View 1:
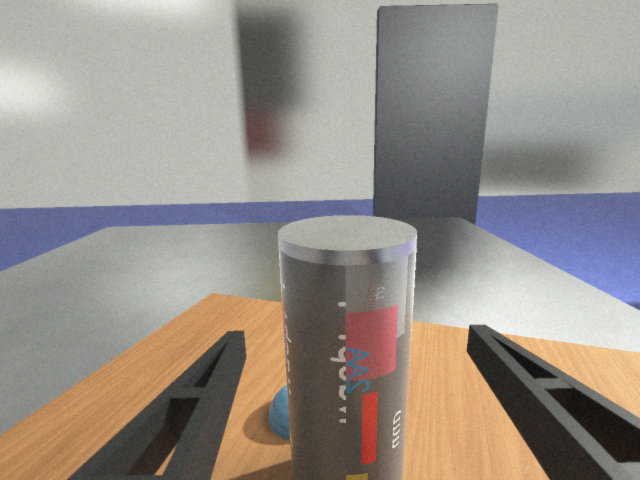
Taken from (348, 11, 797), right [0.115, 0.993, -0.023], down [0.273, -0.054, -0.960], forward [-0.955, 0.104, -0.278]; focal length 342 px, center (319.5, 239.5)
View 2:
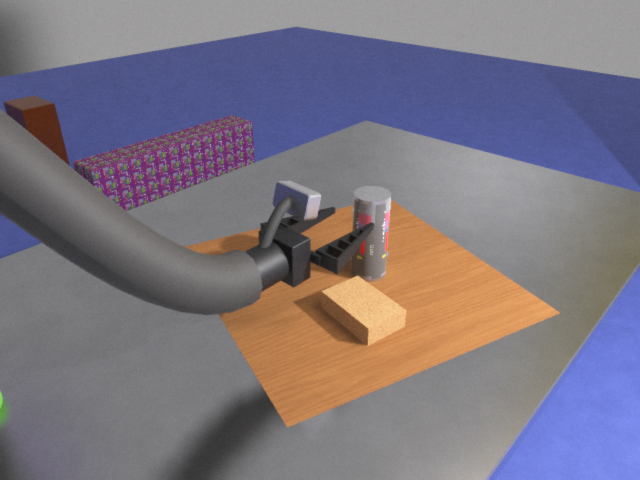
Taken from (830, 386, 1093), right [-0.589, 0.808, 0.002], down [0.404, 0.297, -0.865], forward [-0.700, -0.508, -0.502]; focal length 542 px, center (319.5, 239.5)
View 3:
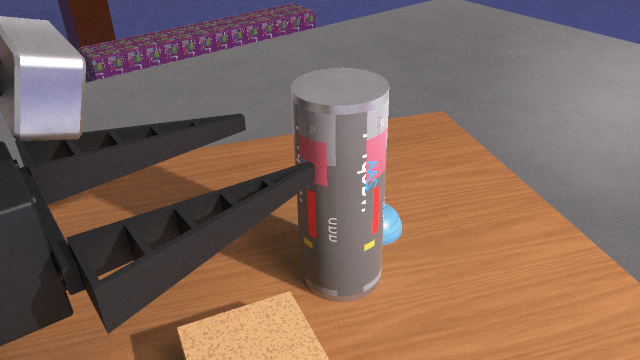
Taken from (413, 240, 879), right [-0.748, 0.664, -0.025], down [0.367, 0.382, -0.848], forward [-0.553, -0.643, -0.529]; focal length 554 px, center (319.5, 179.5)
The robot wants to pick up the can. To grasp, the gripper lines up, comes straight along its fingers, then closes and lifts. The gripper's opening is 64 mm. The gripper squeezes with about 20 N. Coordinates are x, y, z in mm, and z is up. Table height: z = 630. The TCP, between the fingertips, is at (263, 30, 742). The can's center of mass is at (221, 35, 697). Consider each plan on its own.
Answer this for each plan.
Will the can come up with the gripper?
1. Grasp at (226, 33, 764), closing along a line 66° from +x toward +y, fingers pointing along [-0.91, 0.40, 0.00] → Yes
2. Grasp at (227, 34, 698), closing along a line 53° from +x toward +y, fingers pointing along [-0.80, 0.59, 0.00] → Yes
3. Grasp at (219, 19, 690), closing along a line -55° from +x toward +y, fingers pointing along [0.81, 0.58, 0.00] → No
